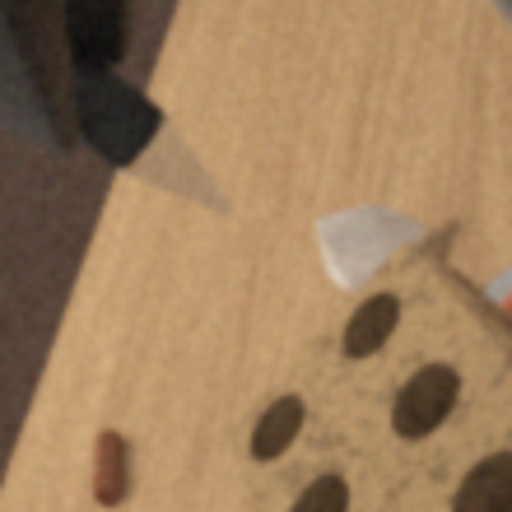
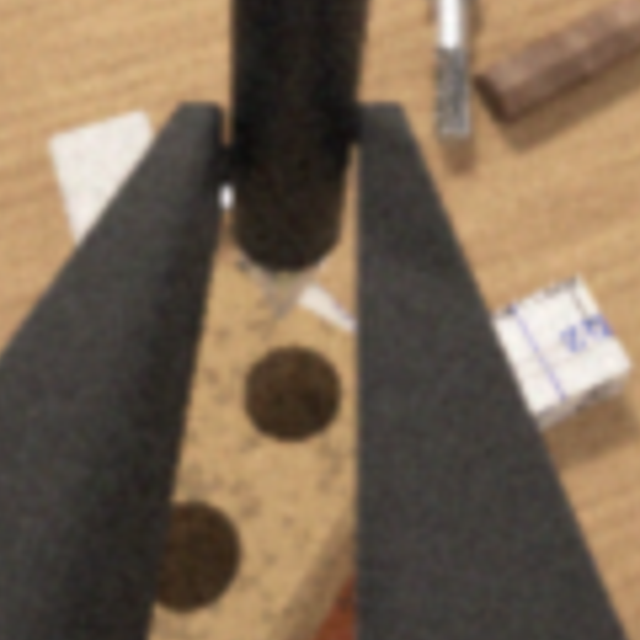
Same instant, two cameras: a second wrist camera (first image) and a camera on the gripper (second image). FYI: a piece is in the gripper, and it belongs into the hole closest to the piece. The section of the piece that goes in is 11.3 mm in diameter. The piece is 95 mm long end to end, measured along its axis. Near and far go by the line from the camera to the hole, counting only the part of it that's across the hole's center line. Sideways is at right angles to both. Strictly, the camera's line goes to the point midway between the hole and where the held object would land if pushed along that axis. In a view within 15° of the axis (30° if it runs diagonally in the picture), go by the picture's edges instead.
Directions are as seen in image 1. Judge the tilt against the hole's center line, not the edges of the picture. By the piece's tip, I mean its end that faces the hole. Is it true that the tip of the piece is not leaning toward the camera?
No
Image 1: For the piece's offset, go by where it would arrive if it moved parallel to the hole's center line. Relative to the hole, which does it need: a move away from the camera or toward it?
away
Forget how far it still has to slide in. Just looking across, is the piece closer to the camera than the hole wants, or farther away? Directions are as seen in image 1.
closer
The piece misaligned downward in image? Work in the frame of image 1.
No
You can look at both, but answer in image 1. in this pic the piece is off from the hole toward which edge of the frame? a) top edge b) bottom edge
a
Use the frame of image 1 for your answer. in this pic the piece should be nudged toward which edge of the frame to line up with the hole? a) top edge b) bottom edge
b
